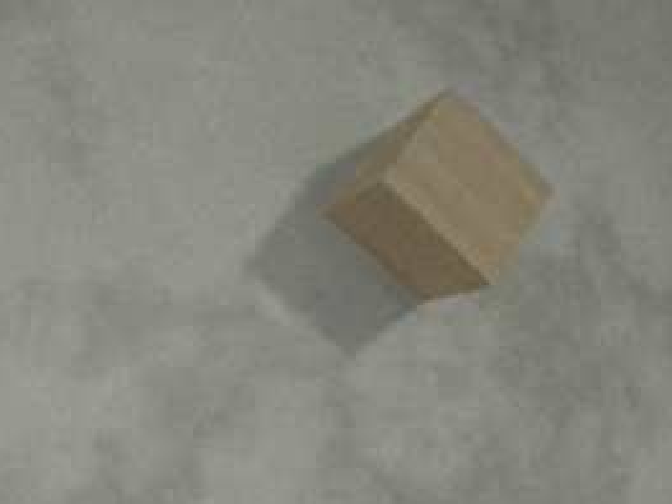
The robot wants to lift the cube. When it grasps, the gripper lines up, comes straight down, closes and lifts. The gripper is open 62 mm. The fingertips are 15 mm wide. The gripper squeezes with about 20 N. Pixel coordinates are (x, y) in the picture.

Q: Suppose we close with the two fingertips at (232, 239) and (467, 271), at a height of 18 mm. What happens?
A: A finger hits the cube on the way in.
